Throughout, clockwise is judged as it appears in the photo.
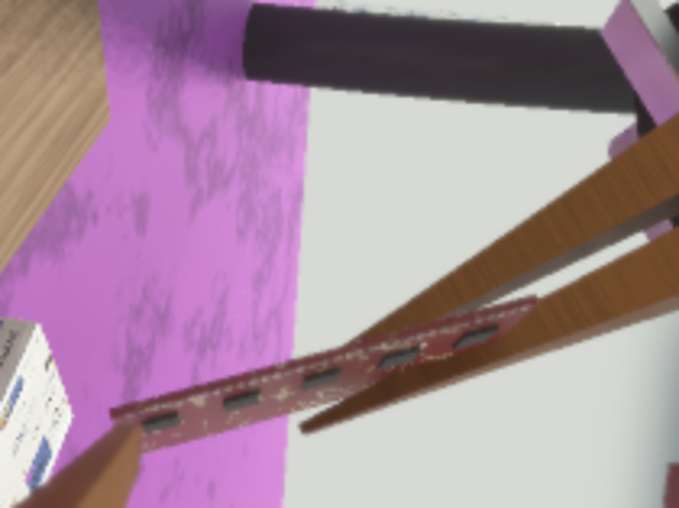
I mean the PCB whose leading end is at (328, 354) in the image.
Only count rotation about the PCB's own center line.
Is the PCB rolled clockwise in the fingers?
Yes
